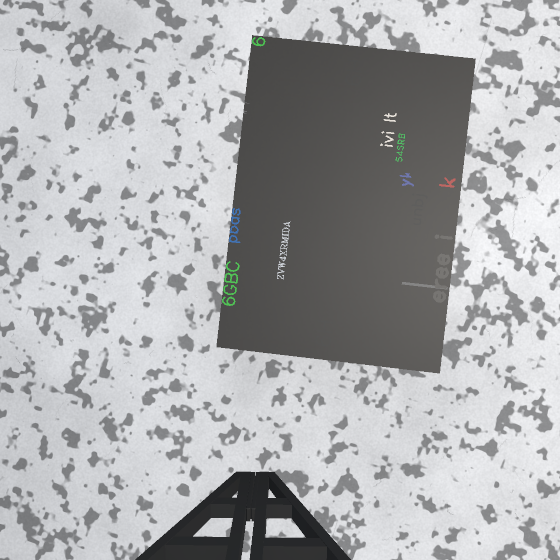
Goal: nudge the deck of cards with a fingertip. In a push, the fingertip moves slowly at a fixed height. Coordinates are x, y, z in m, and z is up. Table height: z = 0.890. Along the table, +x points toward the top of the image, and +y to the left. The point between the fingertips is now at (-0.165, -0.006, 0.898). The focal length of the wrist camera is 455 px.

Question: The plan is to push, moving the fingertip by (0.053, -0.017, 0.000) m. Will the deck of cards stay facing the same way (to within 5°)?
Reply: Yes.
